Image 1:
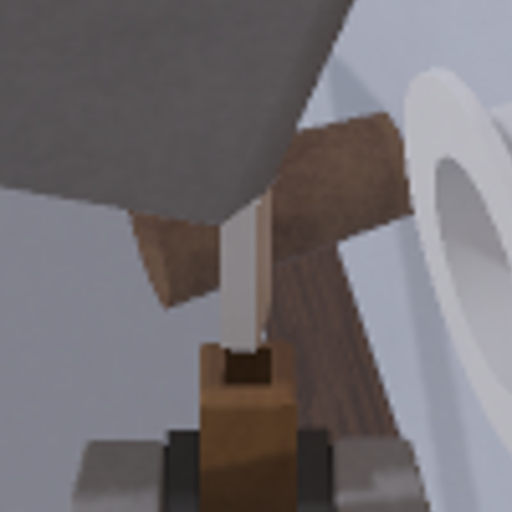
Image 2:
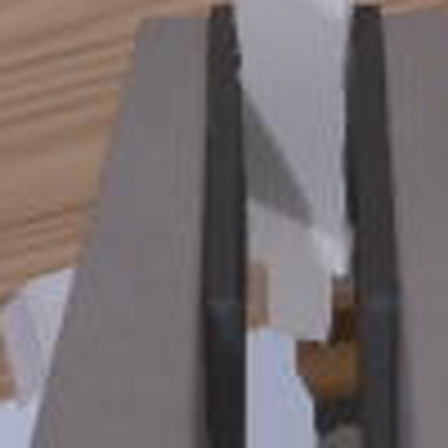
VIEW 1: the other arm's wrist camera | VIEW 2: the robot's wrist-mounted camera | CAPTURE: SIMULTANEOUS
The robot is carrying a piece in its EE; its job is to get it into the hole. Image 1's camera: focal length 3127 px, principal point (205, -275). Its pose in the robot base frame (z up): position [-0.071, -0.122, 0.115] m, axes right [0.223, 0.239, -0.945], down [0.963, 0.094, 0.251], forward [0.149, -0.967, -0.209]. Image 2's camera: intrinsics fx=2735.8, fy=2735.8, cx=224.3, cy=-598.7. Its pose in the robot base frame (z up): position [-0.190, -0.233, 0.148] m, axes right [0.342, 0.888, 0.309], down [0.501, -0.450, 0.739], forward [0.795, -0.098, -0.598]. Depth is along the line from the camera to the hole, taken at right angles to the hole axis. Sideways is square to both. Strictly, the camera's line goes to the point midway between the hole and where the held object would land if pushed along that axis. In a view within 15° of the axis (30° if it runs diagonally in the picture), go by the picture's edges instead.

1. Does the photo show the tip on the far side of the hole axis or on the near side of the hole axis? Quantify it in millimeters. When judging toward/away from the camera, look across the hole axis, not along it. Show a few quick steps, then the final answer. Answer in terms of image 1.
Image 1: tip at (245, 328), hole at (247, 367)
Image 2: tip at (301, 325), hole at (343, 325)
Let g be the gap along the axis, d the offset away from image 1's camera, and s the offset to the right in image 1
s ≈ -0.1 mm
In image 1 it looks 2.0 mm out along the axis: 0.9 g + 0.44 d = 2.0
In image 2 it looks -2.5 mm across the axis (right is positive): -0.92 d + 0.39 s = -2.5
Solving: g = 0.9 mm, d = 2.7 mm
Final answer: 2.7 mm to the far side
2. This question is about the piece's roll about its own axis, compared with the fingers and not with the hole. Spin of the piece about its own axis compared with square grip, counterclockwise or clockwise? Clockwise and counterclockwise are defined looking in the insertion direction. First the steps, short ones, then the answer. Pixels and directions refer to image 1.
Across its tip, its midline runs from (227, 326) to (263, 330)
Square in the fingers, that would run from (227, 328) to (263, 328)
So it's rolled about 11° clockwise
Final answer: clockwise
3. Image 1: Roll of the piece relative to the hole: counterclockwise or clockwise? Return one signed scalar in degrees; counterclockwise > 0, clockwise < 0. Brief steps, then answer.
Across its tip, its midline runs from (227, 326) to (263, 330)
Matched to the hole, that would run from (227, 328) to (263, 328)
So it's rolled about 11° clockwise
Final answer: -11
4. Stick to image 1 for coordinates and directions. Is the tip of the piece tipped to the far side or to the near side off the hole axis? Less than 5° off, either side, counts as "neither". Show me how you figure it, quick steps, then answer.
If it were straight, the piece would be seen about 64° from end-on
It's seen about 51° from end-on
Its rear end leans 64 - 51 = 13° to the near side, so its tip points to the far side
Final answer: far side
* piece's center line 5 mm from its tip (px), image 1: (245, 249)
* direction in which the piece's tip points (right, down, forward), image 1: [0.01, 0.89, 0.47]
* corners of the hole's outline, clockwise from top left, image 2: (311, 312), (375, 304), (376, 339), (312, 346)
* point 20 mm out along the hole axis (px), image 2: (269, 172)
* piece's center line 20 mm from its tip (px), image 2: (298, 165)
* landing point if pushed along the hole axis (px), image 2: (304, 331)
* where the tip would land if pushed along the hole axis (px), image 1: (245, 344)
